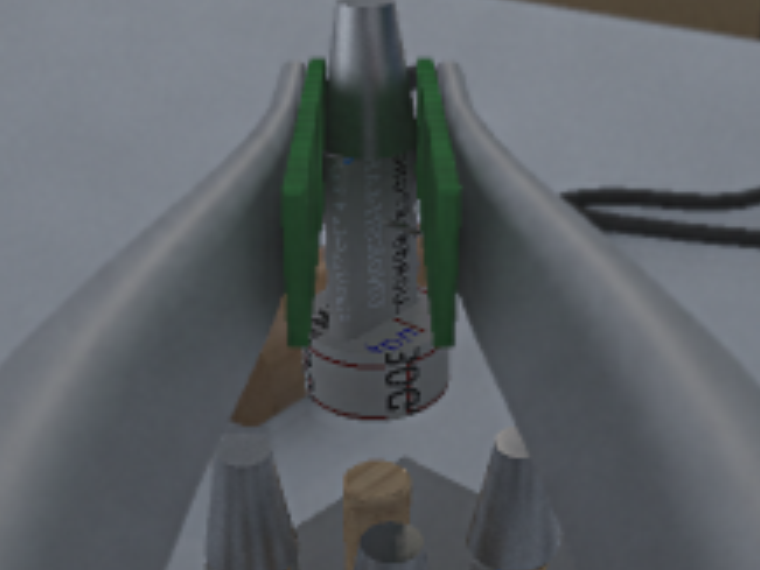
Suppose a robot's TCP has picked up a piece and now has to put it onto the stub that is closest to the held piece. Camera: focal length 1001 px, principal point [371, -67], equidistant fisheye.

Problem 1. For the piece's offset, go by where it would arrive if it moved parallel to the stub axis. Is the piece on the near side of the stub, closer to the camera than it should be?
Yes

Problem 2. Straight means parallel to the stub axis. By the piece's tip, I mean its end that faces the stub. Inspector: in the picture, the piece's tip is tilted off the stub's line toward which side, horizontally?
Right

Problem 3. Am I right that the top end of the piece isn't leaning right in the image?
Yes

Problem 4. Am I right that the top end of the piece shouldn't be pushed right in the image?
No
